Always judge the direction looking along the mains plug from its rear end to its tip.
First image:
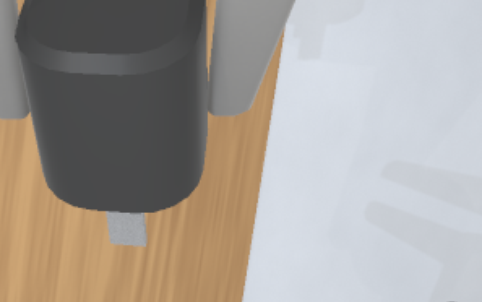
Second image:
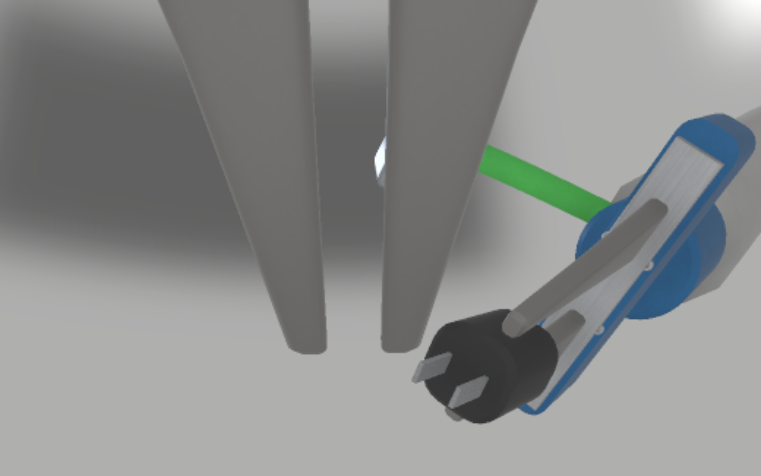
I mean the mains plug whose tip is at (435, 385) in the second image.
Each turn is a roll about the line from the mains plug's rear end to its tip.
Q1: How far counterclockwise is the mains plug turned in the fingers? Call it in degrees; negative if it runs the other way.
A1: -9
